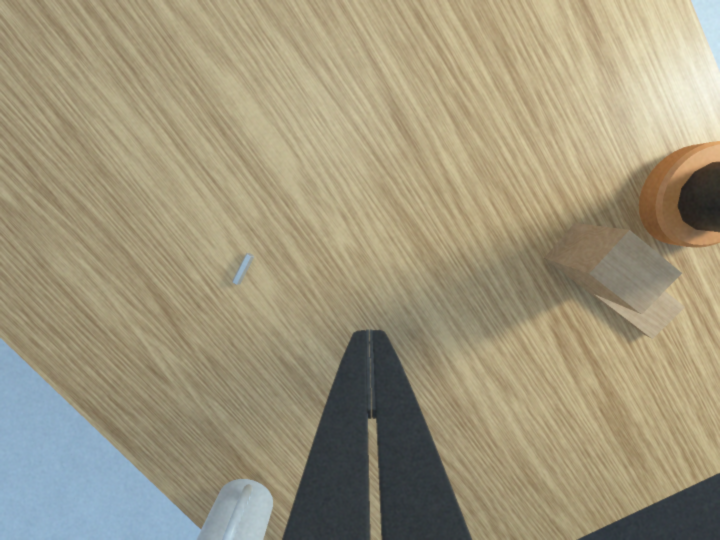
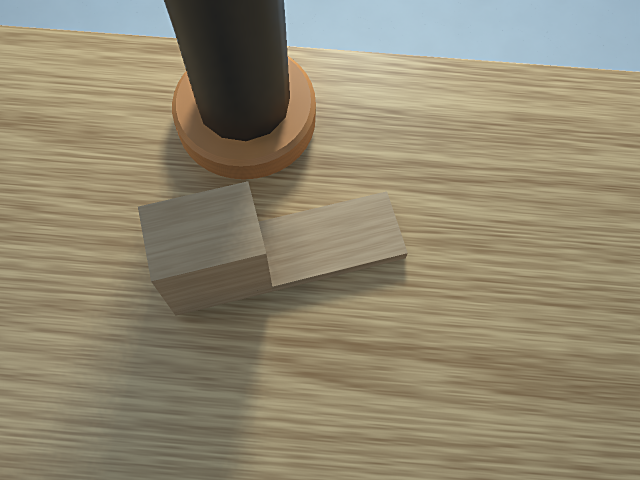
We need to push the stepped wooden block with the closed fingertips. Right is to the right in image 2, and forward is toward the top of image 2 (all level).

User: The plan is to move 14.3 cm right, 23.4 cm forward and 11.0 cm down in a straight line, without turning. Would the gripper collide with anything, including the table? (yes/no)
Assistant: no
